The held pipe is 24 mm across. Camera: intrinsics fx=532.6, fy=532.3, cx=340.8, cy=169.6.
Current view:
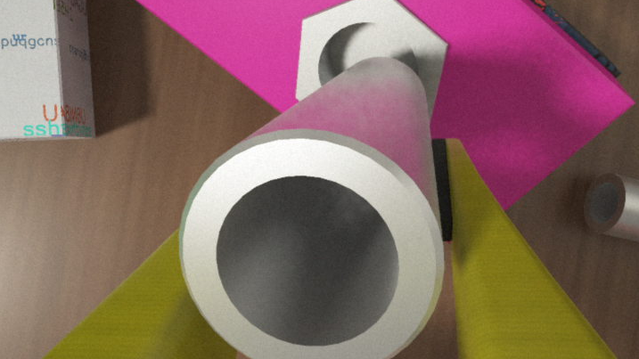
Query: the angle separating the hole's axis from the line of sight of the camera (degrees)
19 degrees
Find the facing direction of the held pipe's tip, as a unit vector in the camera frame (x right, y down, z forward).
[0.14, -0.27, 0.95]
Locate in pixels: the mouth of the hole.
(367, 73)
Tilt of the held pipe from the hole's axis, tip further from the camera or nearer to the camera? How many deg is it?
Further, 13 degrees
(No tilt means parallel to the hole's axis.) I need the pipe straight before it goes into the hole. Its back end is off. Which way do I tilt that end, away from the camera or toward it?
Away from the camera.
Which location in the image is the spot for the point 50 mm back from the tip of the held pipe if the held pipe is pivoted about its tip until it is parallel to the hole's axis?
(344, 206)
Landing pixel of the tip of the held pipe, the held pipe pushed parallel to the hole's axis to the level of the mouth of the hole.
(384, 90)
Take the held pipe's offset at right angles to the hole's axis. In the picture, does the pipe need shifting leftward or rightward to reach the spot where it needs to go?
It needs shifting leftward.
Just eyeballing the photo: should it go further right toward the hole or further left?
It should go further left.
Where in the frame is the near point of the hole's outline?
(385, 25)
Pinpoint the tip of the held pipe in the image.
(379, 104)
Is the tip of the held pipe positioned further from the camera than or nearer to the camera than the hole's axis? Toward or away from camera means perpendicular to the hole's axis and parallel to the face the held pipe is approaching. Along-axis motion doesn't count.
Further
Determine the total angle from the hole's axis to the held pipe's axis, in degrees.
13 degrees
